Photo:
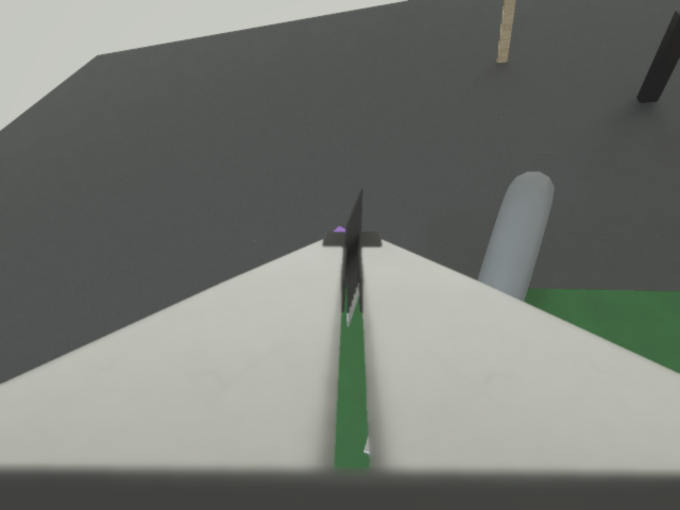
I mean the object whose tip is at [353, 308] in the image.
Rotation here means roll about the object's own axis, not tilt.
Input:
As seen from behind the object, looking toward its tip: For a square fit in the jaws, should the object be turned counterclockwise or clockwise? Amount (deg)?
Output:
counterclockwise, 16°

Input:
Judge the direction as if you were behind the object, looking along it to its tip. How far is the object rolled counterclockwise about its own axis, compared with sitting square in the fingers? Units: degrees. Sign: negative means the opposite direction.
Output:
-16

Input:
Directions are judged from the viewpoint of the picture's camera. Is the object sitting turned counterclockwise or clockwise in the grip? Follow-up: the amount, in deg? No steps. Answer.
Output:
clockwise, 16°

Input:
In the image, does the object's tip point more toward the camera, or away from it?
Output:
away
